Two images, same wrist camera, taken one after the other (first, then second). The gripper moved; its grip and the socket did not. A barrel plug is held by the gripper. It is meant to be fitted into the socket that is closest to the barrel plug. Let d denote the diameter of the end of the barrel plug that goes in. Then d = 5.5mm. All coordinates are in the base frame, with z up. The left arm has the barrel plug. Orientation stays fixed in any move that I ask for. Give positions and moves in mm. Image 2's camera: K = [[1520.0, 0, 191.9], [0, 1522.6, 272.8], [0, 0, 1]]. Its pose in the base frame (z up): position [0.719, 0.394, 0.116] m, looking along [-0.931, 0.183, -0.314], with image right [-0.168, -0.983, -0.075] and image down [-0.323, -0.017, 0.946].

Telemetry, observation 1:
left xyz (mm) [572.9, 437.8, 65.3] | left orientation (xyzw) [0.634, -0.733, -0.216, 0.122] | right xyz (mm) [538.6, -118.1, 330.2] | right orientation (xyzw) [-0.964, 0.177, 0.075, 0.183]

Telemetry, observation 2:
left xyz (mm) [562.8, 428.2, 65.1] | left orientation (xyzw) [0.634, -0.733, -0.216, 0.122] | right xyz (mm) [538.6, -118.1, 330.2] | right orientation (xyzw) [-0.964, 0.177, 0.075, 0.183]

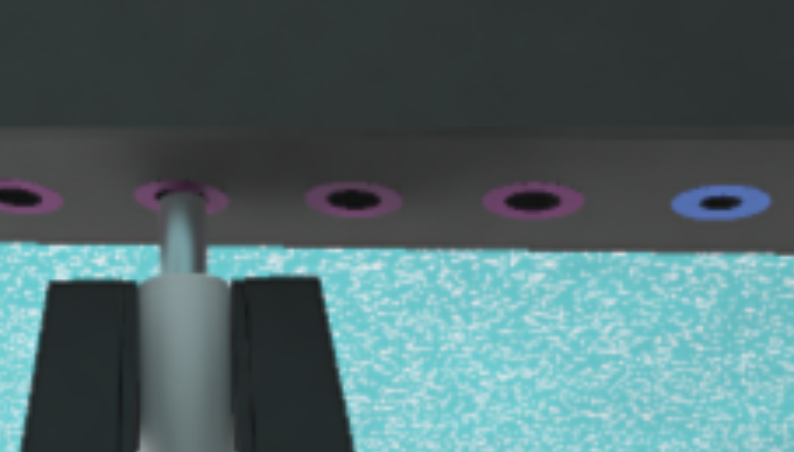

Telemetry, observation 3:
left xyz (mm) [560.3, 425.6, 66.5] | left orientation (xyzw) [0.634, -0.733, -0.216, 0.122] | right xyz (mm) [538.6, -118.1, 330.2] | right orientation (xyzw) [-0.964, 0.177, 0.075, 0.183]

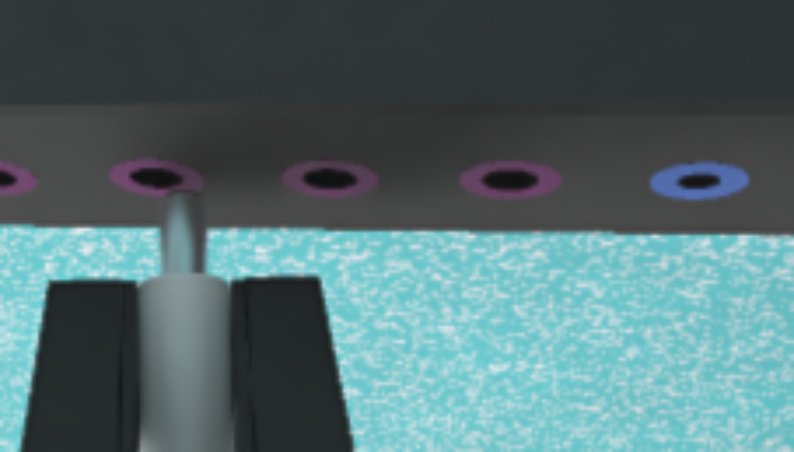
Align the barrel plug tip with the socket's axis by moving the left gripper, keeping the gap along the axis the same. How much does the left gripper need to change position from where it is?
[0.2, 3.1, 0.0]
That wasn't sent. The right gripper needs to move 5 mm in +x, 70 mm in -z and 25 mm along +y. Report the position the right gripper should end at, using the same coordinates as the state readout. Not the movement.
[543.6, -93.1, 260.2]
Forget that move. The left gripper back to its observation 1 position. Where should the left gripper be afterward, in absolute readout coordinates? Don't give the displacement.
[572.9, 437.8, 65.3]
